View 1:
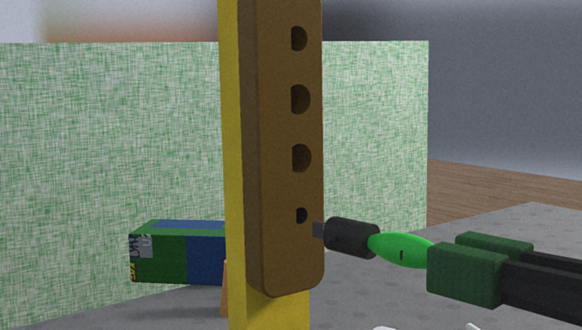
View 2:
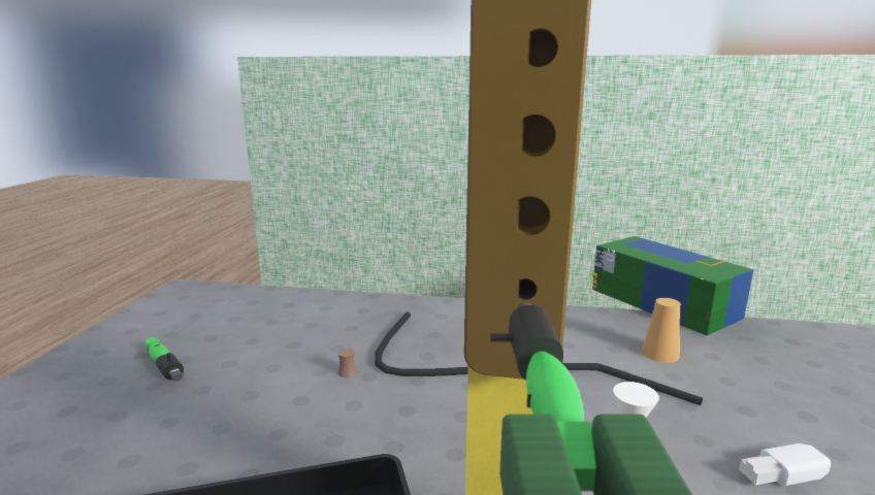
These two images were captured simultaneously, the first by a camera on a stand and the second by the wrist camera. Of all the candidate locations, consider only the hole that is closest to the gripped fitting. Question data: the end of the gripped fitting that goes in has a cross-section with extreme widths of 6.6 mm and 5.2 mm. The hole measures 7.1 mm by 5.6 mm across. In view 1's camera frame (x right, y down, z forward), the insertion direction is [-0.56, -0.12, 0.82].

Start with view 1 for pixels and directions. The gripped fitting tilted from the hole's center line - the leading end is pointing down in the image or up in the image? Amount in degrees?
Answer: 4° down
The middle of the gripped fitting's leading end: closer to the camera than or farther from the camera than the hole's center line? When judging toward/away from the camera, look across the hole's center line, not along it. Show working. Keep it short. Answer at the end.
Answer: View 1: leading end at [315, 228], hole at [300, 215]
View 2: leading end at [523, 312], hole at [525, 289]
Let g be the gap along the axis, d the offset away from view 1's camera, and s the offset downward in view 1
s ≈ 3.1 mm
In view 1 it looks 7.1 mm out along the axis: 0.6 g + 0.8 d - 0.01 s = 7.1
In view 2 it looks 0.3 mm across the axis (right is positive): 0.94 d - 0.34 s = 0.3
Solving: g = 10.0 mm, d = 1.4 mm
So: farther
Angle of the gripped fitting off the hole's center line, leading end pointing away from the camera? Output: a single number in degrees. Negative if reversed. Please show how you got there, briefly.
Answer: If it were straight, the gripped fitting would be seen about 39° from end-on
It's seen about 50° from end-on
Its tail end leans 50 - 39 = 11° farther from the camera, so its leading end points closer to the camera
So: -11
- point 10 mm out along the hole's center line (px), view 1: [315, 220]
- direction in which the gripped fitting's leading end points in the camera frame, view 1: [-0.72, -0.11, 0.69]
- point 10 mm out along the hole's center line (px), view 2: [523, 301]
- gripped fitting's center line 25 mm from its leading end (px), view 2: [538, 354]
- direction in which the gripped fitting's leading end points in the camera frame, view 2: [0.00, -0.32, 0.95]
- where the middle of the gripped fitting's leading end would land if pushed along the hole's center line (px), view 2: [525, 299]
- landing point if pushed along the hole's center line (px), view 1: [300, 223]
